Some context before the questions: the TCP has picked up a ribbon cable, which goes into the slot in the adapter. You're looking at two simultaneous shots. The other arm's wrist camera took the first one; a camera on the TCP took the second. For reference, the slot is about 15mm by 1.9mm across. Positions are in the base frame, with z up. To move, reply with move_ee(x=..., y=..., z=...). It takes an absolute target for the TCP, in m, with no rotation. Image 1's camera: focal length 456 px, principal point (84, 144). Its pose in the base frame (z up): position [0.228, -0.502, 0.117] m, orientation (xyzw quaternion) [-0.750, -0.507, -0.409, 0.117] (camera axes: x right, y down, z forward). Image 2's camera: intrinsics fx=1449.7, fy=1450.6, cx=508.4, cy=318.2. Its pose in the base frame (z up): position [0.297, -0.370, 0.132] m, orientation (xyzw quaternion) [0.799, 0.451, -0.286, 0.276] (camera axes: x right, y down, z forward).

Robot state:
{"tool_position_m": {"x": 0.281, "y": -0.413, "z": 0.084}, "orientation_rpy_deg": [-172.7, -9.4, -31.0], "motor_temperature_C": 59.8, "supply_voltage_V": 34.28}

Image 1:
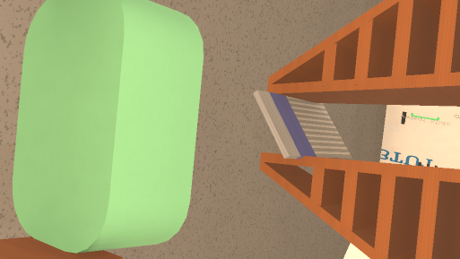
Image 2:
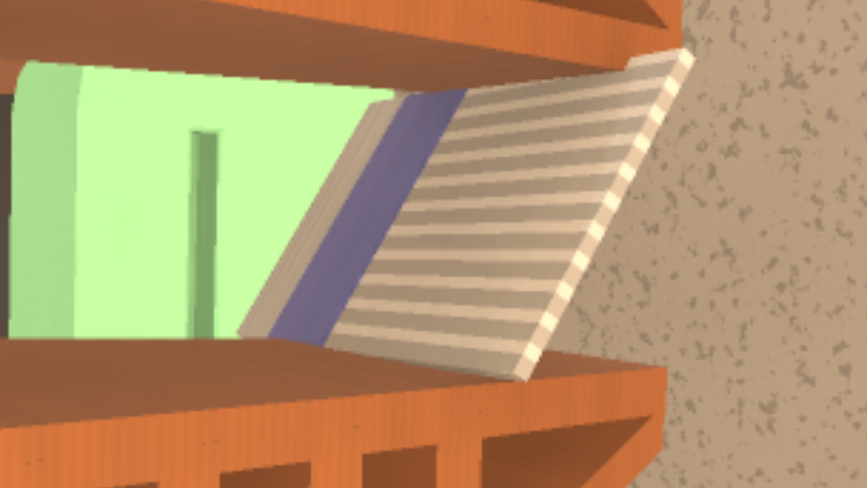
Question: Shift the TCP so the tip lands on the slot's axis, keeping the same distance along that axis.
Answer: move_ee(x=0.284, y=-0.414, z=0.080)

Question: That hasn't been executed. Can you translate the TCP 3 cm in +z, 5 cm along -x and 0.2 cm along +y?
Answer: move_ee(x=0.231, y=-0.411, z=0.114)
